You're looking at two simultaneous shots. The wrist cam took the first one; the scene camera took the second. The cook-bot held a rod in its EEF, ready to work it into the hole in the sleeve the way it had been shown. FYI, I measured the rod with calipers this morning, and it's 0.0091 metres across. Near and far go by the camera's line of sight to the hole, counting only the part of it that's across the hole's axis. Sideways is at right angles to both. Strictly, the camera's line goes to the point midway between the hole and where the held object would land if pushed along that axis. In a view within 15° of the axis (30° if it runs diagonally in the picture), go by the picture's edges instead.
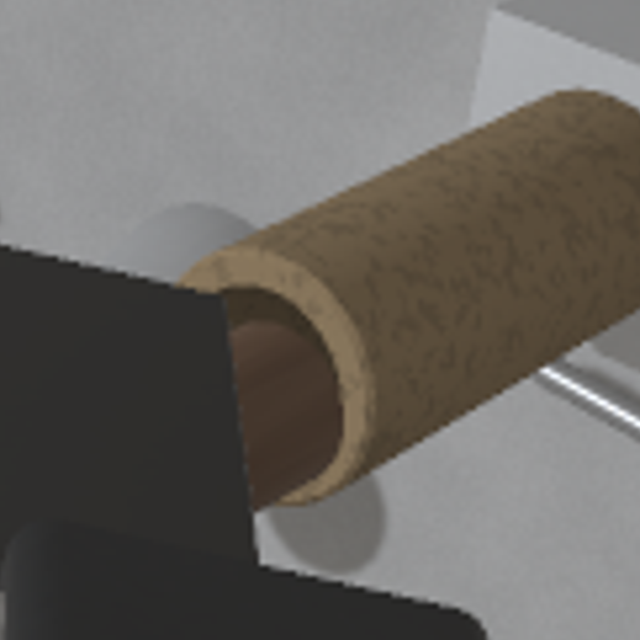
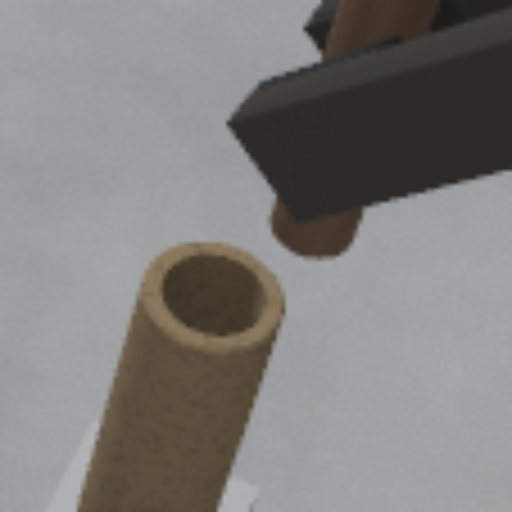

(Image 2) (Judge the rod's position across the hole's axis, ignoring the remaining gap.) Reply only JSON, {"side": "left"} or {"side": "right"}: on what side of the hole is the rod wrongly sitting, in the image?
{"side": "right"}
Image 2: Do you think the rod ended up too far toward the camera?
No
